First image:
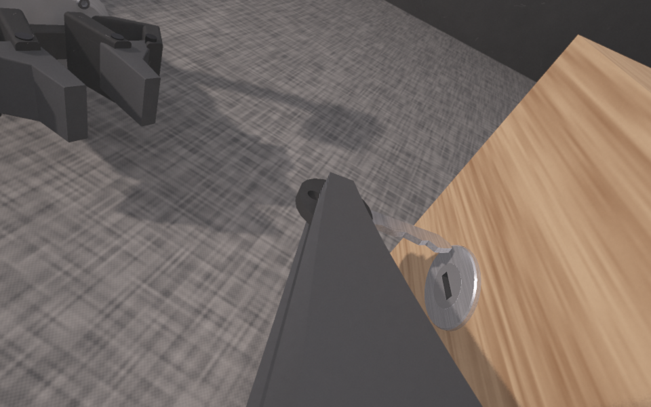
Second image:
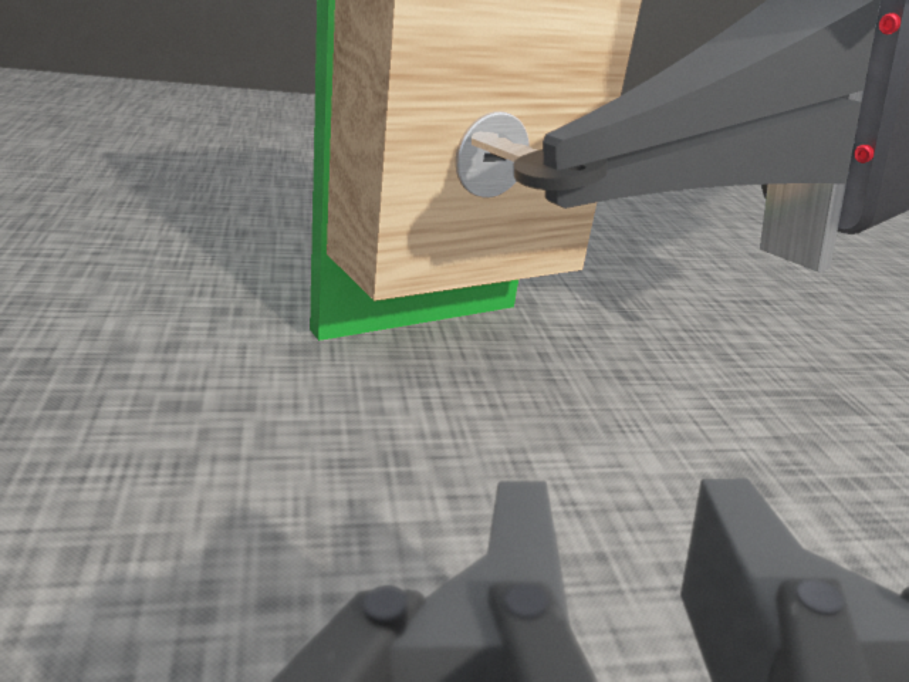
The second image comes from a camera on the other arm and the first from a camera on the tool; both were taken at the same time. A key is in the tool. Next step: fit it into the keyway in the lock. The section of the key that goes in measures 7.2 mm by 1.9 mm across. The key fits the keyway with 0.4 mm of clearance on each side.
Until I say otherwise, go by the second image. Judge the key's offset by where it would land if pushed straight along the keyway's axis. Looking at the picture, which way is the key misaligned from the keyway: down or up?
Up

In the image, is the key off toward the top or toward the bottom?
Top

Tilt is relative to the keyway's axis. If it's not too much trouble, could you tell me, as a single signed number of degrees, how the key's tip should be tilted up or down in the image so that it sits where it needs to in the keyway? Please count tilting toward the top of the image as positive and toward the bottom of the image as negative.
+3°

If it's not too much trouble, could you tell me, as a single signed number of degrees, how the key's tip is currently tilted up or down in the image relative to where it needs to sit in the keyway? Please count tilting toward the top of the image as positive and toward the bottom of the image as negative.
-3°

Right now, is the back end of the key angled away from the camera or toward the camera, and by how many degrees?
Toward the camera, 2 degrees

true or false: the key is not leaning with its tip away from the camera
false

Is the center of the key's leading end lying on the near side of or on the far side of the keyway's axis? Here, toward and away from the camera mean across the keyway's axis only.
near side

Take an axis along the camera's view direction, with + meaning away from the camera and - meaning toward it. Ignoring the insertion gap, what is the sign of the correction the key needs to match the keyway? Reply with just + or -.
+

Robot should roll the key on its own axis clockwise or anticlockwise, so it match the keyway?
clockwise
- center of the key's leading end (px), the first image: (449,247)
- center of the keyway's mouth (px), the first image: (446,285)
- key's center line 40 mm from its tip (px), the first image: (323,203)
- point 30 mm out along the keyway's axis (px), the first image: (350,260)
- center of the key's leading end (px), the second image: (476,136)
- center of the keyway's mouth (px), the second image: (495,156)
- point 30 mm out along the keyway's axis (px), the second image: (559,190)
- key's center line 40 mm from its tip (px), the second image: (568,170)
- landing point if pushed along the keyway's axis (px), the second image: (473,134)
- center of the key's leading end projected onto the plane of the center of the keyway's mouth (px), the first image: (454,249)

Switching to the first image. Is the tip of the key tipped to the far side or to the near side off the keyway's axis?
far side

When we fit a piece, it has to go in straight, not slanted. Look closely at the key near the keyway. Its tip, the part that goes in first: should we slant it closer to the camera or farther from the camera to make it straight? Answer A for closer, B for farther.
A
